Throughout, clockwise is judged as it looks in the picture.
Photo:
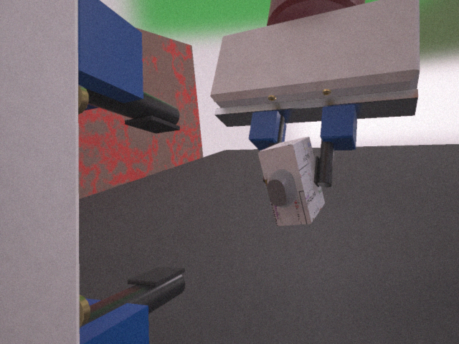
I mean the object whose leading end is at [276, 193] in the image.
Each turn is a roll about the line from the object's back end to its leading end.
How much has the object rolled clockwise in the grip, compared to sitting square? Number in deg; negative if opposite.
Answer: -11
